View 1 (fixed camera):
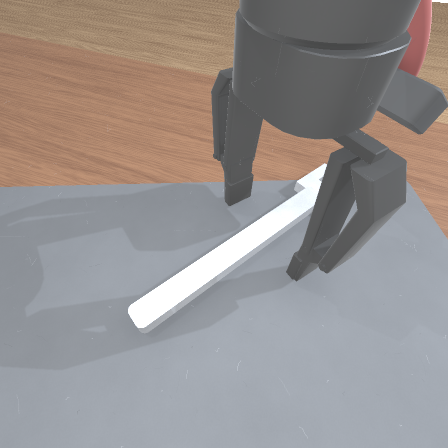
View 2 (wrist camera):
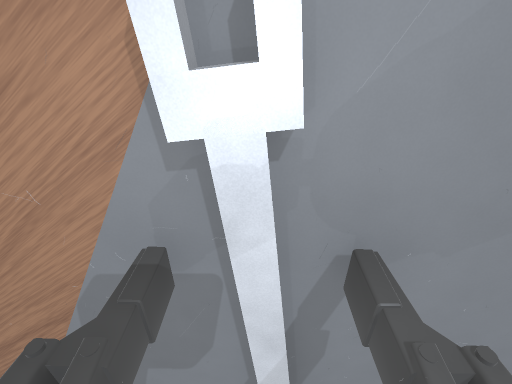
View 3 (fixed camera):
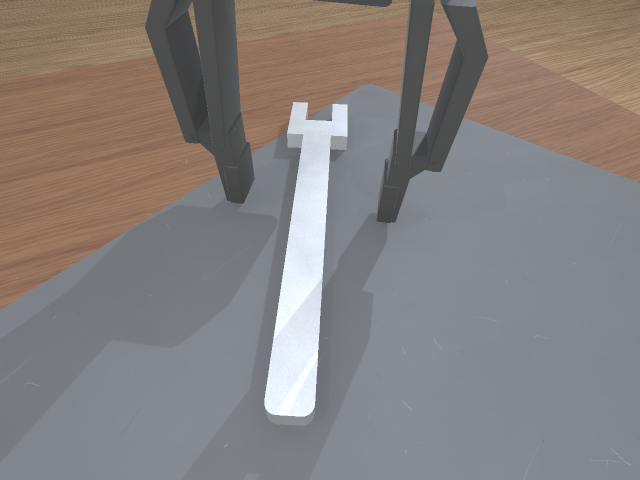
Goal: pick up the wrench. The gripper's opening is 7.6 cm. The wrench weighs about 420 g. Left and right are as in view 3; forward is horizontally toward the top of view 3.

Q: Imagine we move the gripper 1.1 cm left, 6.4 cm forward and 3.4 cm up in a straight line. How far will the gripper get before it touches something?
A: All the way
